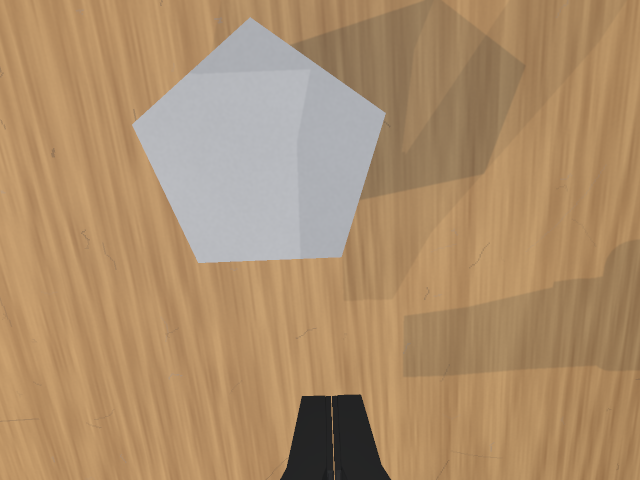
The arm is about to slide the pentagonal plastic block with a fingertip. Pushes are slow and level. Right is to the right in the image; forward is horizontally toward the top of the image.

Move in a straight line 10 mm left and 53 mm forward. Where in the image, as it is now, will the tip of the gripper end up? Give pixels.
(284, 213)

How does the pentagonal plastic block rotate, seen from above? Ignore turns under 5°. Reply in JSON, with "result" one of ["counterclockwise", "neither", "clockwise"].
{"result": "neither"}

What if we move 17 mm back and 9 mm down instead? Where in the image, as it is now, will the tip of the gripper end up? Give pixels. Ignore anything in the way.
(331, 462)

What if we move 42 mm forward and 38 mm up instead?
(343, 364)
